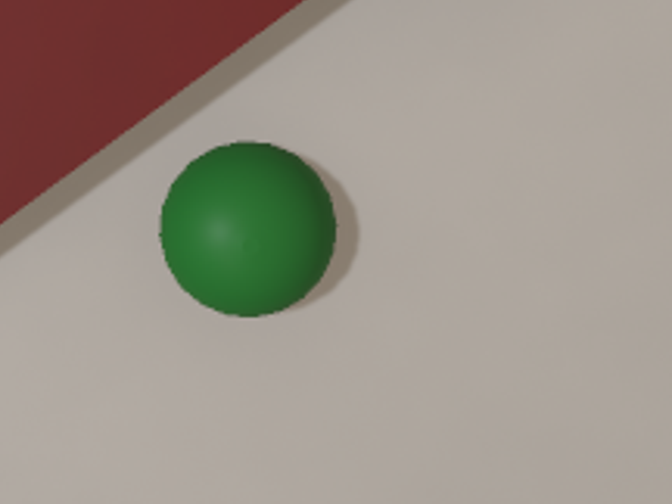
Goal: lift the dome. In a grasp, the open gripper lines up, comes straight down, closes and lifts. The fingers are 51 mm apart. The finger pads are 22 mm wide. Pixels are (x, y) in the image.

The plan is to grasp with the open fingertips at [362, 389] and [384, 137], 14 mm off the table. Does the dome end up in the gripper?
No
